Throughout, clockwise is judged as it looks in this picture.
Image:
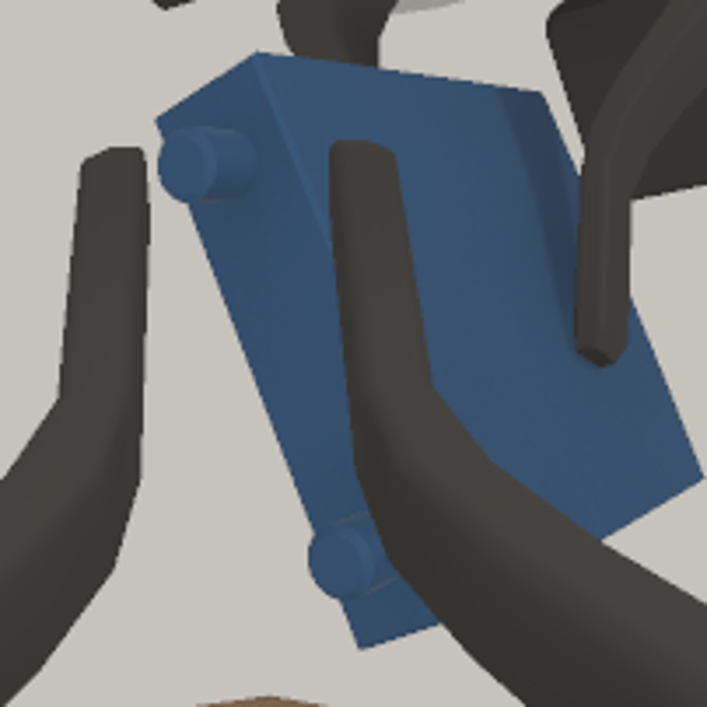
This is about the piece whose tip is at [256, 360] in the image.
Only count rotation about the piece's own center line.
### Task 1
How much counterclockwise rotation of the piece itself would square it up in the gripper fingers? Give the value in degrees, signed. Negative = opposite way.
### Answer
-16
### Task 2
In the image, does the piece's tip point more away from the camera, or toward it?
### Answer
toward
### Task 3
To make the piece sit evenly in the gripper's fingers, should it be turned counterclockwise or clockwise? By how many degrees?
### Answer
16 degrees clockwise
